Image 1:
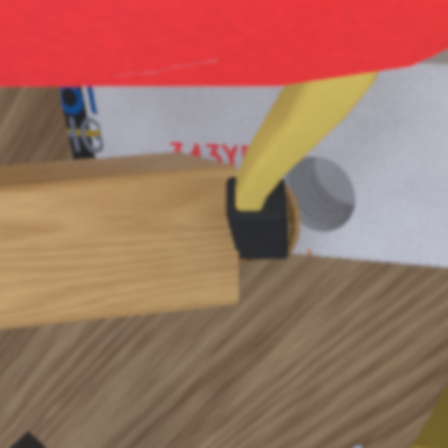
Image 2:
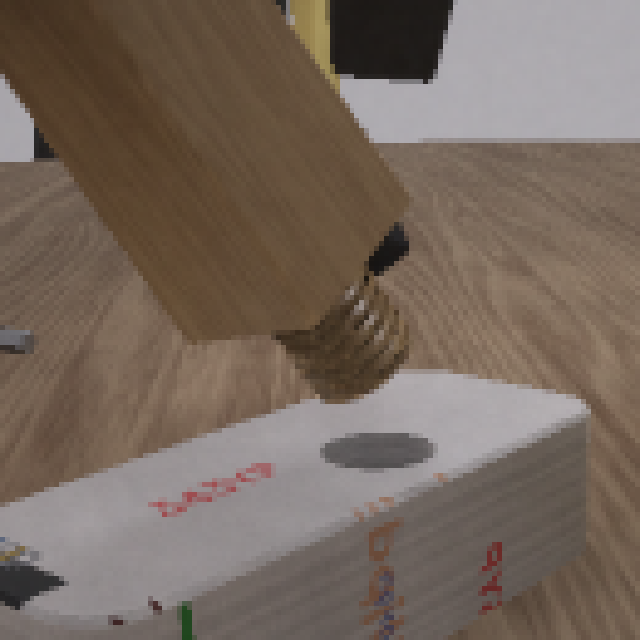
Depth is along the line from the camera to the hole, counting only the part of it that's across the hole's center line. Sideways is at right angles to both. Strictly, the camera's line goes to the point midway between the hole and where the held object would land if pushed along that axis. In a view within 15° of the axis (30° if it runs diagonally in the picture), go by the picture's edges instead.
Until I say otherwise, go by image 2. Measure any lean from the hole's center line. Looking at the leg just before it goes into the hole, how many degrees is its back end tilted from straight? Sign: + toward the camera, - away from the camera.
+18°
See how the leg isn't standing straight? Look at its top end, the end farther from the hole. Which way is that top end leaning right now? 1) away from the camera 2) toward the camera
2
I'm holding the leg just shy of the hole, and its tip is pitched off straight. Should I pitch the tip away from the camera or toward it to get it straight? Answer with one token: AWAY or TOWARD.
TOWARD
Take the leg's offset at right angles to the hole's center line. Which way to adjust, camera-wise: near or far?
Far.
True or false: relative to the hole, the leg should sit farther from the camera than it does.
True
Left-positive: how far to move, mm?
-1 mm
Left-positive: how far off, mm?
1 mm
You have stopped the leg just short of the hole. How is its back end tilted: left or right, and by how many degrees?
Left, 29°
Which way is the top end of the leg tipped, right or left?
It's tipped left.
